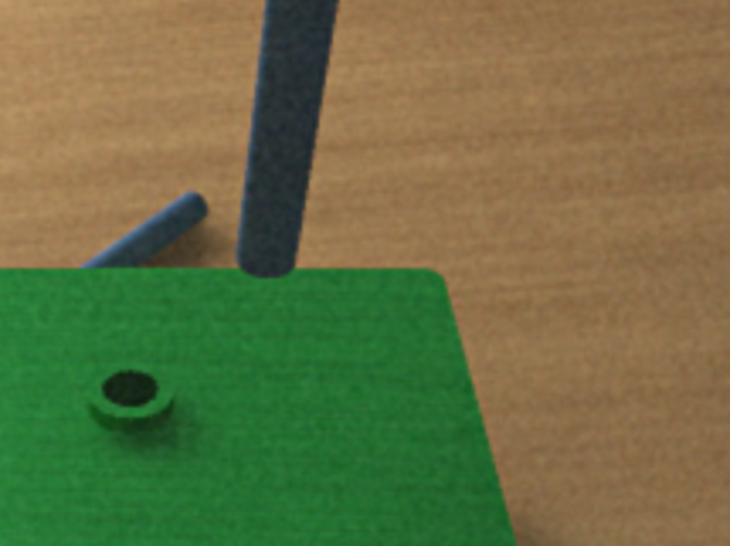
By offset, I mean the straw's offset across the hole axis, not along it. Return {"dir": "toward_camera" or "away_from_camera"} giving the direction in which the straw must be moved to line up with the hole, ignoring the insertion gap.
{"dir": "away_from_camera"}
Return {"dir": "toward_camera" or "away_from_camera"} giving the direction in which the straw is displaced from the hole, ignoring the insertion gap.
{"dir": "toward_camera"}
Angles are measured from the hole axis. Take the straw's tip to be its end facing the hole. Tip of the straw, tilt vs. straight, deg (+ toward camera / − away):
-3°
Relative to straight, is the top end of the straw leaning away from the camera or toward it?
It leans 3 degrees toward the camera.
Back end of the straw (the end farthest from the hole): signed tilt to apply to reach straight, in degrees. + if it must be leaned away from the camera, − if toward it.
3°
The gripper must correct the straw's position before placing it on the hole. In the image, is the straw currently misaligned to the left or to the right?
To the right
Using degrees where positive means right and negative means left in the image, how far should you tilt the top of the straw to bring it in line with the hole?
-2°
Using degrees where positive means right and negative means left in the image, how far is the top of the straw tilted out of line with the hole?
2°
